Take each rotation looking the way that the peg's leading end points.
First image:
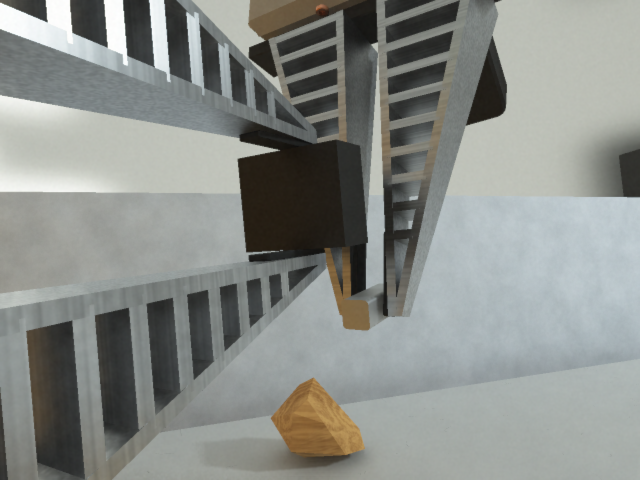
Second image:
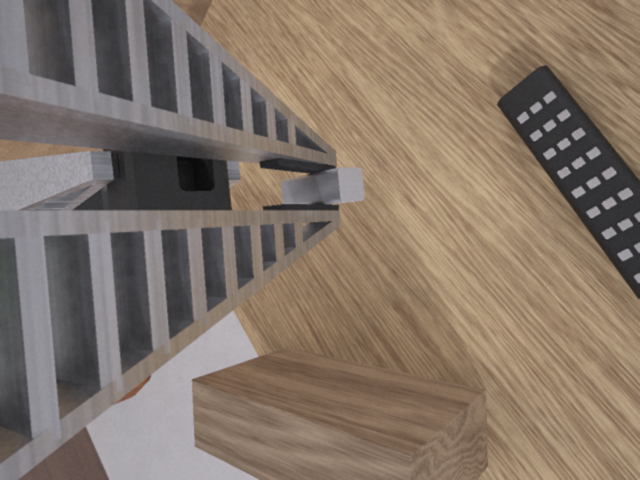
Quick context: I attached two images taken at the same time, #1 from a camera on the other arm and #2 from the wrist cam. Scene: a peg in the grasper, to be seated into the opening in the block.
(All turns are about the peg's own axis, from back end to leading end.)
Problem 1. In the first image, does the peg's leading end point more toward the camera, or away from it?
toward
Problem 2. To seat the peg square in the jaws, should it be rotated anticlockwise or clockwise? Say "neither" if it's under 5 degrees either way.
neither
